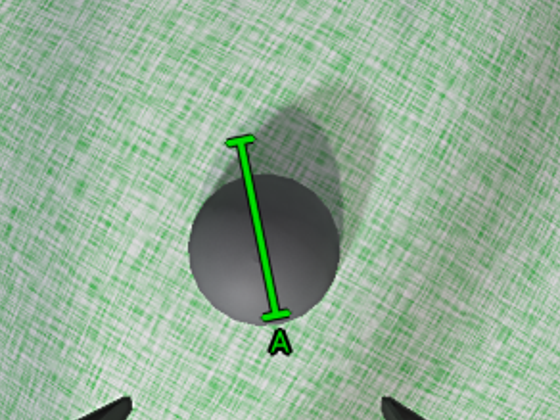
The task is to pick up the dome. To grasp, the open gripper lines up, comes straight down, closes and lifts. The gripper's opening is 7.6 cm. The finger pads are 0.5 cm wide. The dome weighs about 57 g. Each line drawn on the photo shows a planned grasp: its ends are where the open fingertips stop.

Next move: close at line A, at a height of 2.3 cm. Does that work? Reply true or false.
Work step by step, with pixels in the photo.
Open fingertips: (240, 140) and (276, 315)
Way in: a finger hits the dome at (277, 315).
Answer: false
